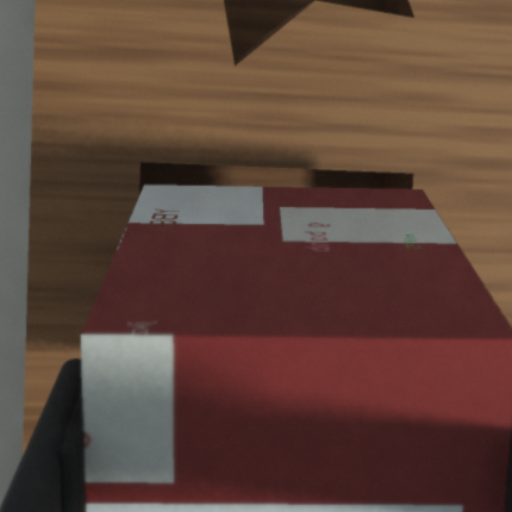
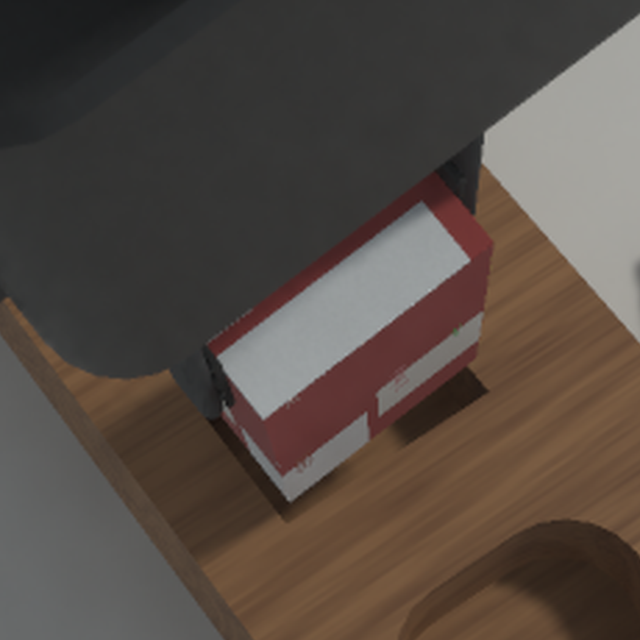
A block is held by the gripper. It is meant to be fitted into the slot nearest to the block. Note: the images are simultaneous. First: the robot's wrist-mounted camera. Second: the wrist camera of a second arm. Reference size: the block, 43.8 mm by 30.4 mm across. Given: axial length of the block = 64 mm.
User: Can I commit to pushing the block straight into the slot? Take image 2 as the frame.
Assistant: No. Tilt the block's tail end 13° away from the camera, pivoting on its leading end. Roll it 2° clockwise, as seen from its tail end. Then slide it straight in.

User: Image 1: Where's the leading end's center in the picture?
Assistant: (281, 278)

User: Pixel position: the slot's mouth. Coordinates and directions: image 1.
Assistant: (275, 266)

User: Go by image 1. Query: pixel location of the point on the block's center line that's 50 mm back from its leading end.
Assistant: (292, 414)

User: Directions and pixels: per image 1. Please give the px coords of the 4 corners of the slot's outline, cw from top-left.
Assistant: (140, 162), (413, 173), (403, 365), (133, 363)

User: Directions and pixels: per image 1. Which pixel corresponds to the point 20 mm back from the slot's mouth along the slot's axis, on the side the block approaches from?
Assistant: (297, 283)

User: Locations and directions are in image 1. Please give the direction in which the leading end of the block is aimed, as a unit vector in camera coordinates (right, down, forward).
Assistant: [-0.03, -0.26, 0.96]

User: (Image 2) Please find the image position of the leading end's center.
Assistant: (332, 367)

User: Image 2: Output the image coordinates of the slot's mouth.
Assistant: (337, 392)

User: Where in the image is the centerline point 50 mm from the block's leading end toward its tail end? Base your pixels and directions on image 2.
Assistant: (320, 282)

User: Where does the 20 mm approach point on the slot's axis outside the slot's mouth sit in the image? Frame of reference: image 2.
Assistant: (334, 340)

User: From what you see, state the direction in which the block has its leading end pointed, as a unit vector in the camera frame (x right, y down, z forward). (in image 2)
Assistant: [-0.01, 0.13, 0.99]

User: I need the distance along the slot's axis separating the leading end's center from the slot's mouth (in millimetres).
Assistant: 11.7 mm

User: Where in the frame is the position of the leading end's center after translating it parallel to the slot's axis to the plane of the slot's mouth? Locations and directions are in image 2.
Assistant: (334, 396)

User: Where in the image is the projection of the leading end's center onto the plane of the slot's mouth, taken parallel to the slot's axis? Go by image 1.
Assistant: (270, 269)

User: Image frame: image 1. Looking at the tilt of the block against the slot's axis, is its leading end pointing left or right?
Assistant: Right

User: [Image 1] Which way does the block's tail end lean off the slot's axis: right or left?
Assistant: Left
